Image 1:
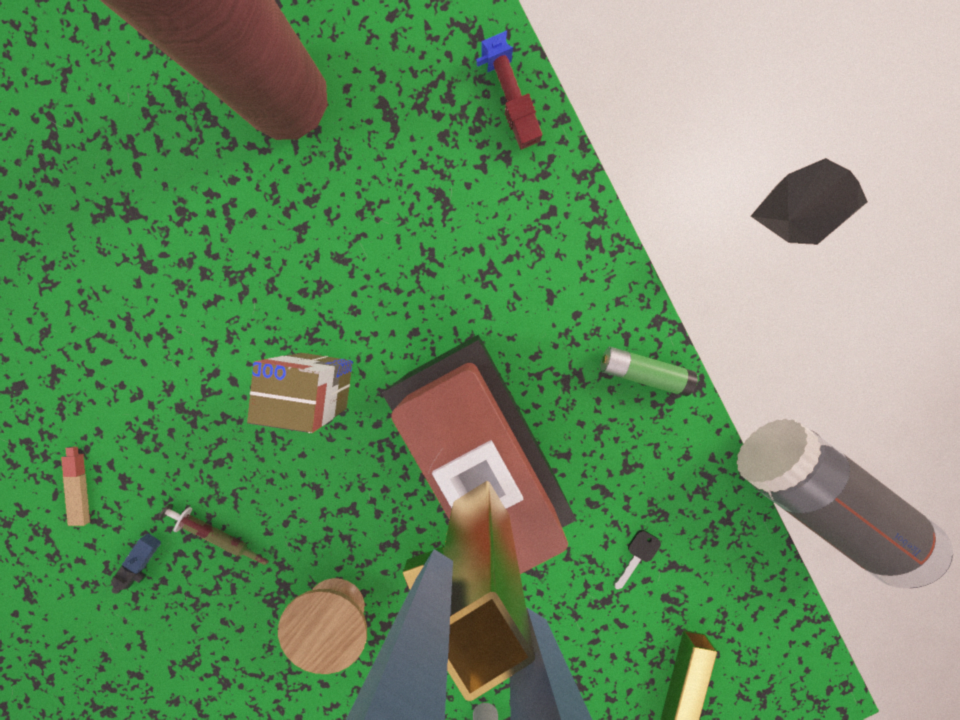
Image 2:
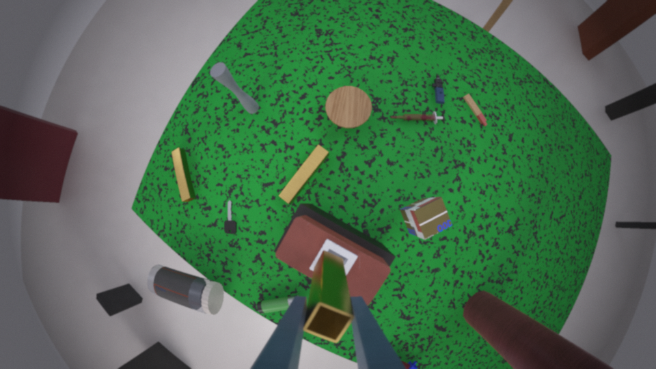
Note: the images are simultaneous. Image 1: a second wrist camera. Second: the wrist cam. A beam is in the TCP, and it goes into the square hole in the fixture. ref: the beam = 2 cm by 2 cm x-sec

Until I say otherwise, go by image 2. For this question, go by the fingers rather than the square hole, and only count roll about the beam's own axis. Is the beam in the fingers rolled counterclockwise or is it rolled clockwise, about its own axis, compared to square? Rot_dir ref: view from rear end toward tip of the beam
clockwise
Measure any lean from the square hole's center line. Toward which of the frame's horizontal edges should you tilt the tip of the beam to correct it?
Toward the bottom edge
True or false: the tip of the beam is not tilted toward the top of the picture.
False
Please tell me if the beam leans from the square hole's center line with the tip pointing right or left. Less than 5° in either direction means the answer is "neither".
neither
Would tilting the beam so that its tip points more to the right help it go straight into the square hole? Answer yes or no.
yes
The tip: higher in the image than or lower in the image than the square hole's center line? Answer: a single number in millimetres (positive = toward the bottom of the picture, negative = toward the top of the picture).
-3.1
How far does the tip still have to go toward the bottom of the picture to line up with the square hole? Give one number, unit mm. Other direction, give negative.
+3.1
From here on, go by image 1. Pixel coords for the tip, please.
(481, 509)
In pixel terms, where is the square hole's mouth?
(477, 486)
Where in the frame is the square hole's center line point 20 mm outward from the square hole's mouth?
(477, 504)
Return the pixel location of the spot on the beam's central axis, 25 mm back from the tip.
(481, 530)
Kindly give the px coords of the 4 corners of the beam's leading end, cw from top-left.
(451, 502), (487, 479), (510, 516), (474, 538)
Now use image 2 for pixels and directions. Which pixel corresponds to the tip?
(328, 263)
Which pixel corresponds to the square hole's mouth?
(333, 263)
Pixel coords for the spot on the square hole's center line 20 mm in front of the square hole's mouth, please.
(332, 268)
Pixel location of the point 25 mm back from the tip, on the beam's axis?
(328, 274)
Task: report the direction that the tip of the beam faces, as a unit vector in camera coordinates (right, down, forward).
[0.00, 0.00, 1.00]
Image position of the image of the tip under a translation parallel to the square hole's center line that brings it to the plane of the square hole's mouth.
(329, 259)
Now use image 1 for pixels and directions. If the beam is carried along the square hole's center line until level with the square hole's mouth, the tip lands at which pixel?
(480, 495)
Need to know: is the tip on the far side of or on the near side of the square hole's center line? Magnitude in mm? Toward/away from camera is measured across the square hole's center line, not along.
far side, 4.6 mm
